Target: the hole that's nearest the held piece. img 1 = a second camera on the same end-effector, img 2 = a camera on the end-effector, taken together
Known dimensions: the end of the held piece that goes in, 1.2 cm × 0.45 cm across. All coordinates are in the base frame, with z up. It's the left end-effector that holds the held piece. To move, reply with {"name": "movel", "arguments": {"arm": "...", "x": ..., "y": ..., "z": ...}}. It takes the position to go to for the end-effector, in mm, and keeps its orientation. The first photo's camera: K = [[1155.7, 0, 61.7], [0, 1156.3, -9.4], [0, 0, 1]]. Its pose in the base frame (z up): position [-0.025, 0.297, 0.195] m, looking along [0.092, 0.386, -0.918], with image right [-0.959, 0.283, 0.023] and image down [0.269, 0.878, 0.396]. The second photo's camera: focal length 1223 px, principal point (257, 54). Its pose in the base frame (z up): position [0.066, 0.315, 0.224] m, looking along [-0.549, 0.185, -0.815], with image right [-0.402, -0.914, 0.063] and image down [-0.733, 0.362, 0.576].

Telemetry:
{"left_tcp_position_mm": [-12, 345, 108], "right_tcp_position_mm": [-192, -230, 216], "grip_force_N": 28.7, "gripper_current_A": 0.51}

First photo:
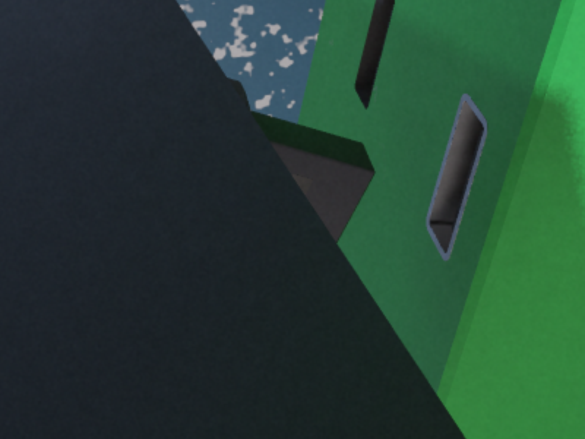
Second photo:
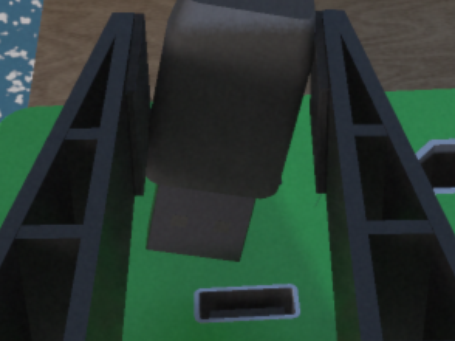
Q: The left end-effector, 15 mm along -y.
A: {"name": "movel", "arguments": {"arm": "left", "x": -12, "y": 330, "z": 108}}

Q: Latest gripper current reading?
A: 0.51 A

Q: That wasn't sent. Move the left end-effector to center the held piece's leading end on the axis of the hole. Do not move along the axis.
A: {"name": "movel", "arguments": {"arm": "left", "x": -15, "y": 339, "z": 112}}
